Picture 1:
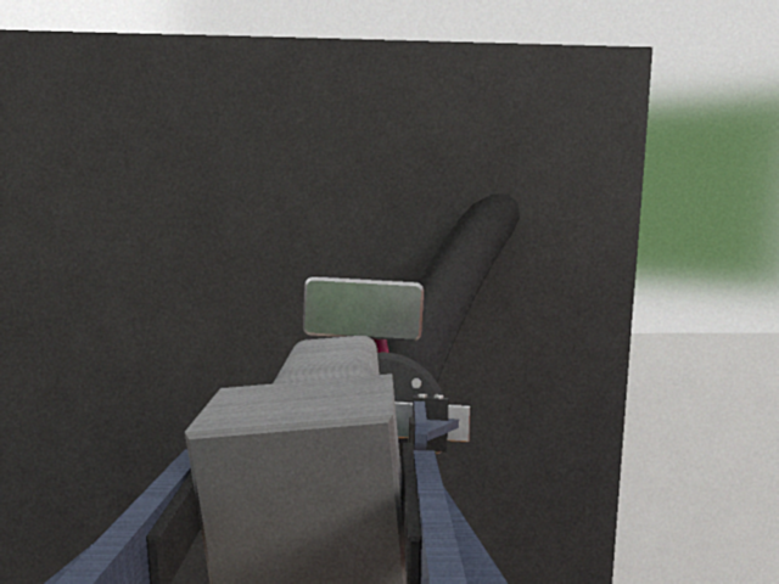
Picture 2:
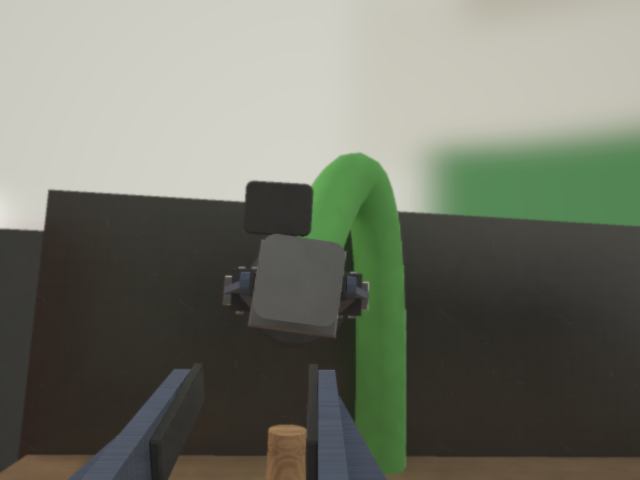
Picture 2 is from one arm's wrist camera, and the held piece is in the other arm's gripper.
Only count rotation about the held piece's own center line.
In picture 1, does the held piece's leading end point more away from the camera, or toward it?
away

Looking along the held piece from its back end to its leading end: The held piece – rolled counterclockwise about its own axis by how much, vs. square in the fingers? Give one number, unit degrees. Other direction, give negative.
5.5

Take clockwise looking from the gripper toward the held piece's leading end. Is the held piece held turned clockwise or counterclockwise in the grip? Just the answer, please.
counterclockwise

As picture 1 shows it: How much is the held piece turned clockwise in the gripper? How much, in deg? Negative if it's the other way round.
-5.5
